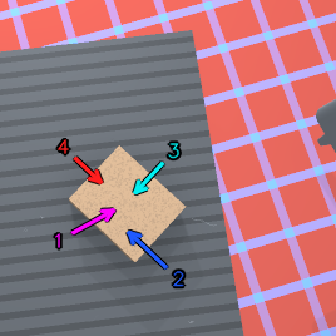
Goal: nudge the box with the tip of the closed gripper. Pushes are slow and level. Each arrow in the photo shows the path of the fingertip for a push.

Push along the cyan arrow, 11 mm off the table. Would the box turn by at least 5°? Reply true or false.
false
